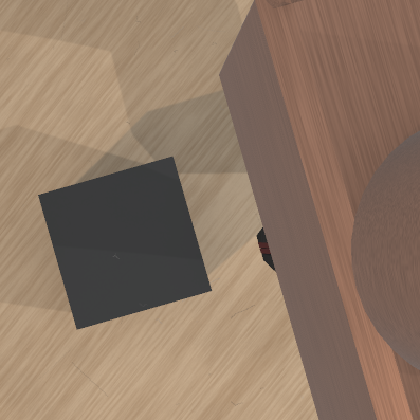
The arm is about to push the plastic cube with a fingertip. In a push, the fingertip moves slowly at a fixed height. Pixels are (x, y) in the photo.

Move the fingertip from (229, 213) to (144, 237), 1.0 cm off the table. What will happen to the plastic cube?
It slides along with almost no turn.
